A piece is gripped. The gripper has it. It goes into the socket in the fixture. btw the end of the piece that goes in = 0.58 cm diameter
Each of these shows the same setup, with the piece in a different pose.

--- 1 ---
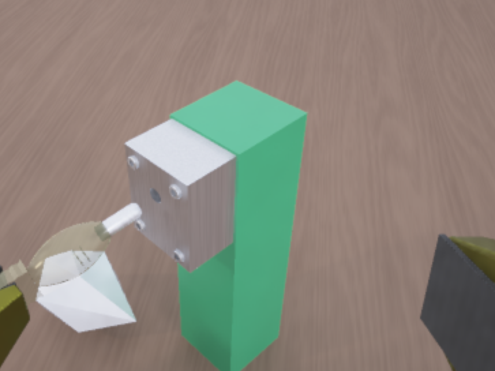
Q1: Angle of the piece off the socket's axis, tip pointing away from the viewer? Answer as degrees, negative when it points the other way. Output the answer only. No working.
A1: -12

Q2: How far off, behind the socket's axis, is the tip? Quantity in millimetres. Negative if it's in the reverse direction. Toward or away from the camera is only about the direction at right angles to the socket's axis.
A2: -2

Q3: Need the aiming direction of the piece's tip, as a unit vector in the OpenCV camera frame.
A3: [0.81, -0.52, 0.29]

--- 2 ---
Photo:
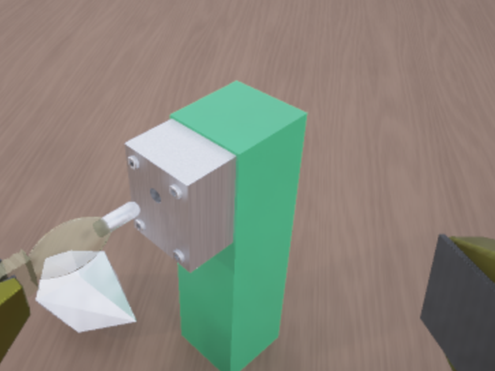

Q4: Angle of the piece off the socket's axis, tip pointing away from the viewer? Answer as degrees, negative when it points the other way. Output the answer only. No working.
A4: 0

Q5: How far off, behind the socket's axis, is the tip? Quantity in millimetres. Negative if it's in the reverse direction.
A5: 0

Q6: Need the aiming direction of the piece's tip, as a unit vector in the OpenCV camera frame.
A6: [0.76, -0.43, 0.49]

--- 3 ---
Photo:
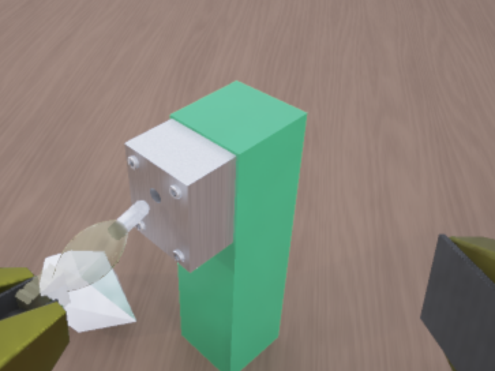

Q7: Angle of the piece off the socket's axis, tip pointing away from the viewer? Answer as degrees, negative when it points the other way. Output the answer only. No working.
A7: 10

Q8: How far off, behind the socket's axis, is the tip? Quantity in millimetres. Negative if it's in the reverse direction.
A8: -1

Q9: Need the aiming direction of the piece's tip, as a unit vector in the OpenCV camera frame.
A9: [0.59, -0.52, 0.62]

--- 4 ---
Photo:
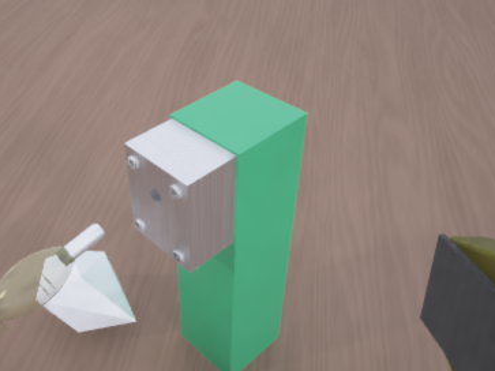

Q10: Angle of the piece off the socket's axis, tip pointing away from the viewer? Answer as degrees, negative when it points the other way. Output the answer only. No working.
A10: -8

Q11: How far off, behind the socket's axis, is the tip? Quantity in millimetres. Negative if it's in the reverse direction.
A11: 0

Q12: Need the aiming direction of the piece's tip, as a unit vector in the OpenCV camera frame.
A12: [0.74, -0.57, 0.36]

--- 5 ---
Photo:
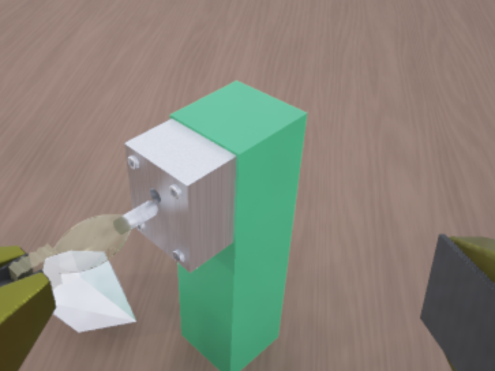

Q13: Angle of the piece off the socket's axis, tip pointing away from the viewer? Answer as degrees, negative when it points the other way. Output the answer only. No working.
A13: 3

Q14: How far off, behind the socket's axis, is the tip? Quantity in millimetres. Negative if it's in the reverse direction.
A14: 3

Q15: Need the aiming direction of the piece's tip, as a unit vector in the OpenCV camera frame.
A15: [0.75, -0.40, 0.53]

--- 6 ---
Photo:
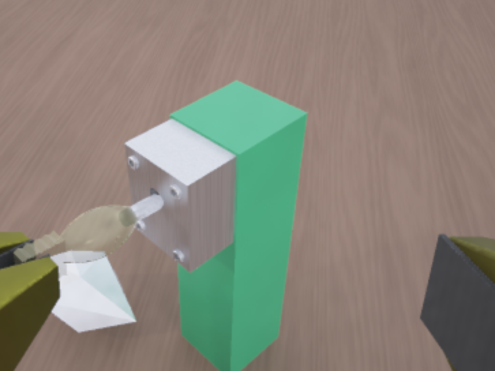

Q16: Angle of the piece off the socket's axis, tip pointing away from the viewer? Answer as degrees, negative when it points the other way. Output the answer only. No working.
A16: 7

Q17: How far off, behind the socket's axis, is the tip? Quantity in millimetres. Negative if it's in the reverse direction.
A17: -2

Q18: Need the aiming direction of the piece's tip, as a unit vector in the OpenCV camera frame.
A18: [0.73, -0.35, 0.59]

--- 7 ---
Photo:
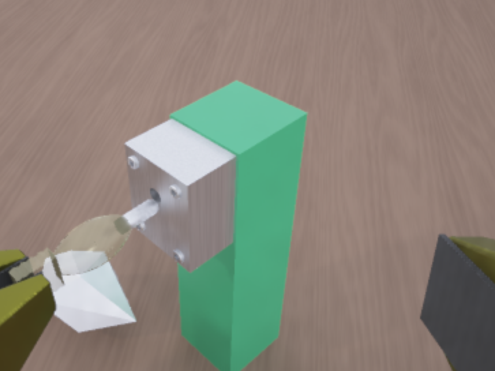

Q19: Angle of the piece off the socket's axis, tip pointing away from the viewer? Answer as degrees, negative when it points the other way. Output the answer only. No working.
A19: -2

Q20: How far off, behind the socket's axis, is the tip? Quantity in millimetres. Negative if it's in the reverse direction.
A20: 3

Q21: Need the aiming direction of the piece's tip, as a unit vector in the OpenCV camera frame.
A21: [0.77, -0.45, 0.46]

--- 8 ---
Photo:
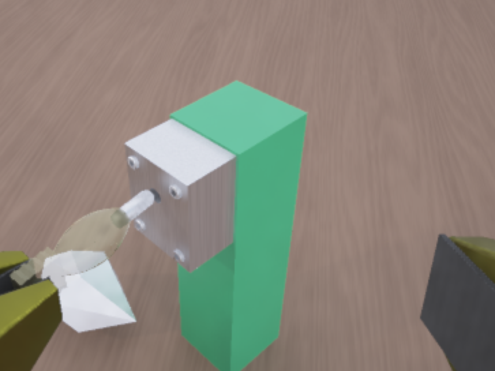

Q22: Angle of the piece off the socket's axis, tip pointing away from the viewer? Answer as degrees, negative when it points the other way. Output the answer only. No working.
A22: 5

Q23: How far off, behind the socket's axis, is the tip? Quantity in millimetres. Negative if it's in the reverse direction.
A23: -3

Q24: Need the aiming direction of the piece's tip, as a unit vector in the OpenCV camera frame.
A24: [0.66, -0.49, 0.57]
